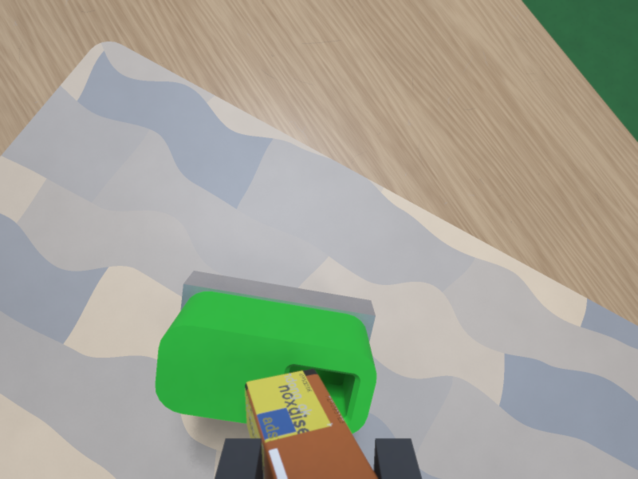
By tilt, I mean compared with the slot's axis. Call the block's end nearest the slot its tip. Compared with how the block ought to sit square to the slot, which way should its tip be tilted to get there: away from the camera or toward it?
Away from the camera
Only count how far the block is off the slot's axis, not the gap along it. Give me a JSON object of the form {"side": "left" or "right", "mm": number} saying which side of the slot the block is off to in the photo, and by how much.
{"side": "left", "mm": 14}
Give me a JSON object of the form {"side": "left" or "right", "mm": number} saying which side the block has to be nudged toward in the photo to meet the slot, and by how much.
{"side": "right", "mm": 14}
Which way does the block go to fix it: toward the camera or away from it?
Away from the camera, 9 mm.
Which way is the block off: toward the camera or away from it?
Toward the camera, 9 mm.
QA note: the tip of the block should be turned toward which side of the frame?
Right
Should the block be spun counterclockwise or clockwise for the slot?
Clockwise
